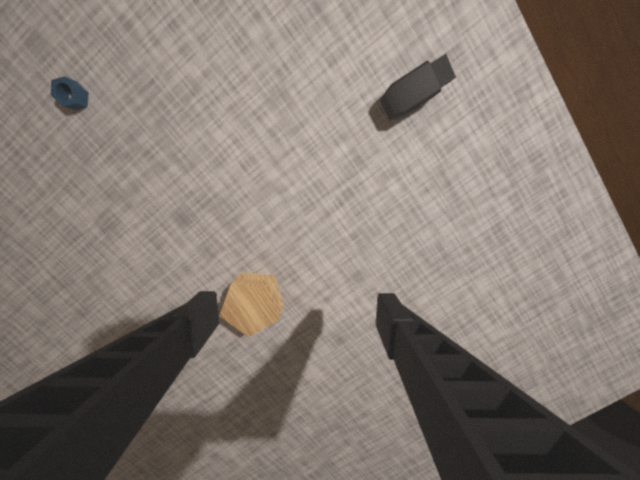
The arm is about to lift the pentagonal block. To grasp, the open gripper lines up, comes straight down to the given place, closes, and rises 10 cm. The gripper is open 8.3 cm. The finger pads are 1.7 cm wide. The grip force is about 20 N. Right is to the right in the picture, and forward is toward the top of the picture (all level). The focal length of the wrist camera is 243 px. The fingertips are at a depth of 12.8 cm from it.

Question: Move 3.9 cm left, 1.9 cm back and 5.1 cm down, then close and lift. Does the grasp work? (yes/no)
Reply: yes

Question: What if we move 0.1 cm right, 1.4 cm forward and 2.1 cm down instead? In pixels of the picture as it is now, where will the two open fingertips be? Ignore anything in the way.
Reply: (232, 269) and (371, 271)

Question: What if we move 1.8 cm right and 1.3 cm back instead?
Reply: (254, 330) and (408, 331)

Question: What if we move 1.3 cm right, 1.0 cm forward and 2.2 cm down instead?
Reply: (252, 275) and (389, 277)

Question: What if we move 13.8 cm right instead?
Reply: (481, 308) and (638, 309)
